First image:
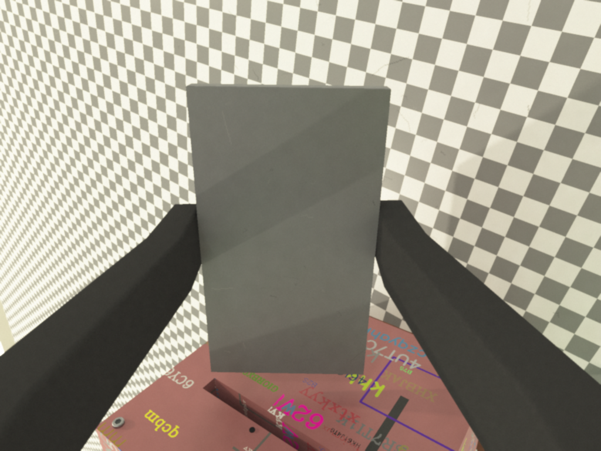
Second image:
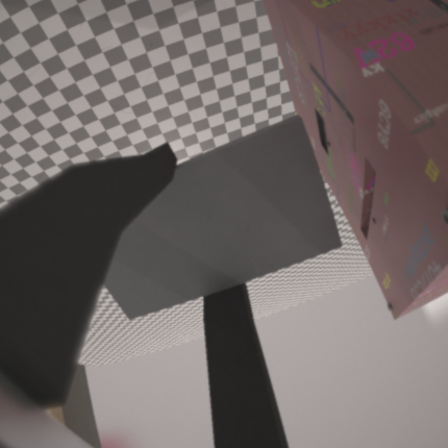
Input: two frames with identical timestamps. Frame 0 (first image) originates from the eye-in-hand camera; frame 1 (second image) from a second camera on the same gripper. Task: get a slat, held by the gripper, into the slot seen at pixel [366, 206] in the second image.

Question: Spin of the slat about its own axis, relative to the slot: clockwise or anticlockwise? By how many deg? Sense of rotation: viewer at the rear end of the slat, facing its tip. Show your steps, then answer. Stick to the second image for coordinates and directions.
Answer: Across its tip, its midline runs from (299, 115) to (340, 242)
Matched to the slot, that would run from (316, 140) to (327, 214)
So it's rolled about 36° anticlockwise
=> 36 deg anticlockwise
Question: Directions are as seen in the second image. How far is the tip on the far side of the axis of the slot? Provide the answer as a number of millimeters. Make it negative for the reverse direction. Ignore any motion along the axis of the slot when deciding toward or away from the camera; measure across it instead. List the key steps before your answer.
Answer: The second image: tip at (323, 184), slot at (366, 206)
The first image: tip at (287, 368), slot at (263, 418)
Let g be the gap along the axis, d the offset away from the second image's camera, and s the offset downward in the second image
s ≈ -13.4 mm
In the second image it looks 11.2 mm out along the axis: 0.97 g + 0.24 d + 0.01 s = 11.2
In the first image it looks 15.3 mm out along the axis: 0.64 g + 0.72 d - 0.27 s = 15.3
Solving: g = 9.8 mm, d = 7.5 mm
=> 7.5
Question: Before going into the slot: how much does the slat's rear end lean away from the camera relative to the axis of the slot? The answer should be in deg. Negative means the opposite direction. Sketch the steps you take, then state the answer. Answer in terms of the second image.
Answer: Tip at (323, 184)
50 mm back along its center line: (198, 232)
If it were straight, that would be at (200, 239)
The difference has a component of 0.6 px further from the camera
At about 0.6 px/mm, that's 0.6 / 0.6 = 1.0 mm
Its rear end leans asin(1.0 / 50) = 1° that way, so its tip points nearer to the camera
=> 1
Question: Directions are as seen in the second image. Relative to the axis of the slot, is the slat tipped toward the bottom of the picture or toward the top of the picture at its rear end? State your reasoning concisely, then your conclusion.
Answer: Tip at (323, 184)
50 mm back along its center line: (198, 232)
If it were straight, that would be at (200, 239)
The difference has a component of 7.1 px toward the top of the picture
At about 2.65 px/mm, that's 7.1 / 2.65 = 2.7 mm
Its rear end leans asin(2.7 / 50) = 3° that way, so its tip points toward the bottom of the picture
=> up
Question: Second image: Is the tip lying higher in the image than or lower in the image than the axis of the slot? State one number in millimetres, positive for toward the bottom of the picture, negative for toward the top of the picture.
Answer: -13.4
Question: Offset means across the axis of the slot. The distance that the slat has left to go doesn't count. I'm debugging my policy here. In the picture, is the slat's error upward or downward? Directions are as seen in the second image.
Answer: Upward
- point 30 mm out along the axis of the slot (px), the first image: (257, 351)
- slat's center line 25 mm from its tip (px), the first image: (287, 309)
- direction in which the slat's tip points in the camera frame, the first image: [-0.01, 0.91, 0.41]
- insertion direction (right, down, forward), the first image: [0.02, 0.89, 0.45]
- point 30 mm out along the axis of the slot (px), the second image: (288, 241)
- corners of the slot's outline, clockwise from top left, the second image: (365, 155), (375, 172), (366, 241), (360, 228)
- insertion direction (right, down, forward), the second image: [0.89, -0.40, -0.21]
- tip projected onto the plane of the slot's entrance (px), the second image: (346, 173)
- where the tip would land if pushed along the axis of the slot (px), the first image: (288, 387)
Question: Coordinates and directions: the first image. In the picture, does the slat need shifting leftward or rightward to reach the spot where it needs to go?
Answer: It needs shifting leftward.
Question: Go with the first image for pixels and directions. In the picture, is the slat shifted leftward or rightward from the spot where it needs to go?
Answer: It's shifted rightward.
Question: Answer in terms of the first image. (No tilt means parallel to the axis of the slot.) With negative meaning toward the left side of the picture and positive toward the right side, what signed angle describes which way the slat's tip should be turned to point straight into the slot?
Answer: +2°
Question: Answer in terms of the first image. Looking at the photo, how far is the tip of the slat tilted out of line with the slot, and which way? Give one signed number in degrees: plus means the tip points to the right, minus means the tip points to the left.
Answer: -2°
